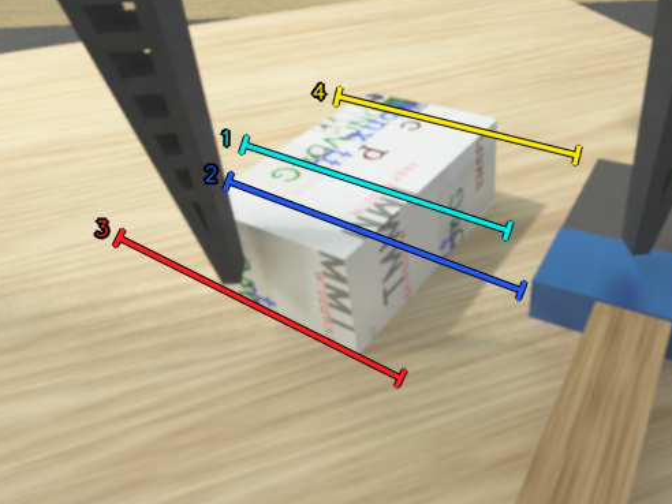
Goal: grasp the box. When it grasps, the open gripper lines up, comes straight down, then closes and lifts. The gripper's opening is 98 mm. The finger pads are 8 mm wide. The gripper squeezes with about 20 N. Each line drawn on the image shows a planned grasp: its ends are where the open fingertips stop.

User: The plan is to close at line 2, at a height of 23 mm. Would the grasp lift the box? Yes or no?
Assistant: Yes
